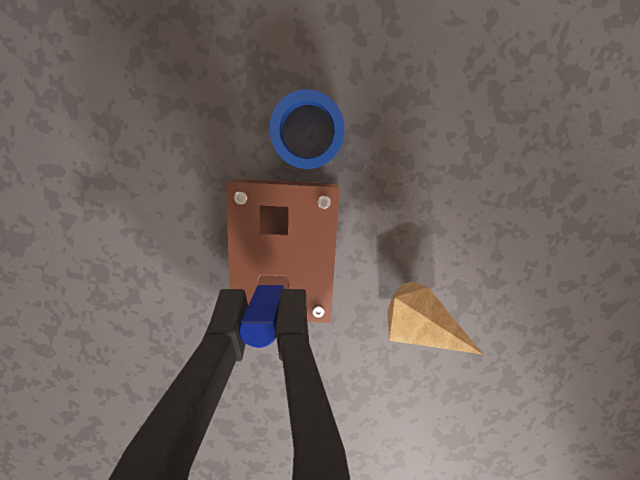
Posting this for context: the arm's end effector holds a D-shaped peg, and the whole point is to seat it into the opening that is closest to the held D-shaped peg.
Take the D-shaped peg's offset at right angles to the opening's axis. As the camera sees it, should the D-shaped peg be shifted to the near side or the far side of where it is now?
the near side
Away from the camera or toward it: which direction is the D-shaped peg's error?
Away from the camera.
